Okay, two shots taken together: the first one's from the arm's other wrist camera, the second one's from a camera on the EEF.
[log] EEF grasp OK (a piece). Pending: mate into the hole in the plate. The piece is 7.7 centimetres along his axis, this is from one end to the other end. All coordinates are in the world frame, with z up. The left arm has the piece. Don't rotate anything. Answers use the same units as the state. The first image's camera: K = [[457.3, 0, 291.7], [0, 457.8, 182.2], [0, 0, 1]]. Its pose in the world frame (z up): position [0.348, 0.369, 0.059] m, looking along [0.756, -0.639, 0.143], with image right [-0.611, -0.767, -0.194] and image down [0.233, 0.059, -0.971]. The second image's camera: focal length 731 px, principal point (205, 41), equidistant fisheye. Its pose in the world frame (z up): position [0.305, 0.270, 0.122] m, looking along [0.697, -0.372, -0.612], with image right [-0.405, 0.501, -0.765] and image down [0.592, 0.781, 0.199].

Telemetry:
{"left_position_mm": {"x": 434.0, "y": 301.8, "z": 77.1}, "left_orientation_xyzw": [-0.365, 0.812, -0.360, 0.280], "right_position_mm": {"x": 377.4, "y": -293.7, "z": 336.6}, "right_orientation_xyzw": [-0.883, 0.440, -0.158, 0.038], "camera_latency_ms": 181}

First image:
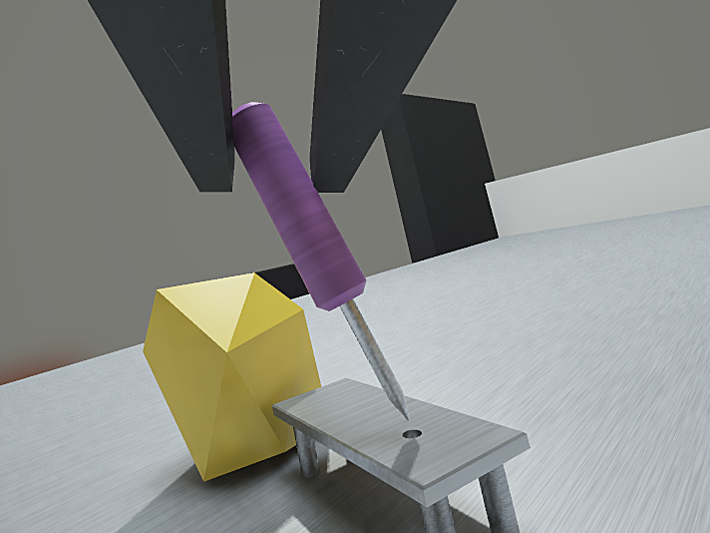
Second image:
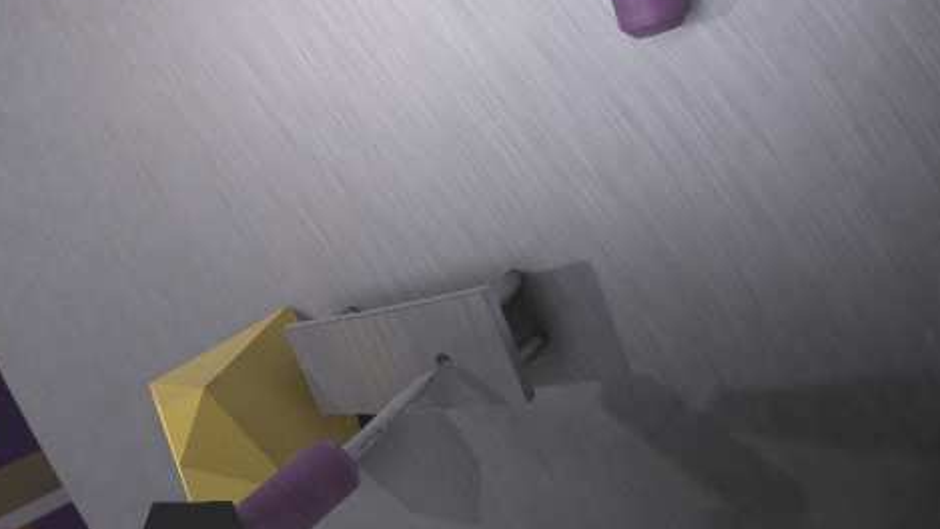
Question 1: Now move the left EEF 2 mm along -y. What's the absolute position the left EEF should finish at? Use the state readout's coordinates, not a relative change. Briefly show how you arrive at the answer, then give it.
Now at {"x": 434.0, "y": 301.8, "z": 77.1}
Move by {"x": 0.0, "y": -2.0, "z": 0.0}
x: 434.0 + 0.0 = 434.0
y: 301.8 - 2.0 = 299.8
z: 77.1 + 0.0 = 77.1
Answer: {"x": 434.0, "y": 299.8, "z": 77.1}
